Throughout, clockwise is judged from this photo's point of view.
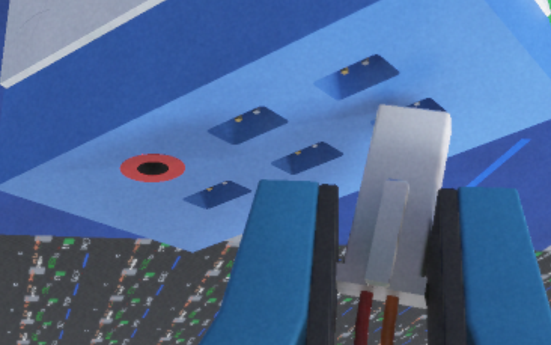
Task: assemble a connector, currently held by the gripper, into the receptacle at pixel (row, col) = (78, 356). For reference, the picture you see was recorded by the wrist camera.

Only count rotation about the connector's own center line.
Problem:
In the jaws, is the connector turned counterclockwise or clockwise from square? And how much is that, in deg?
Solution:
Counterclockwise, 8°
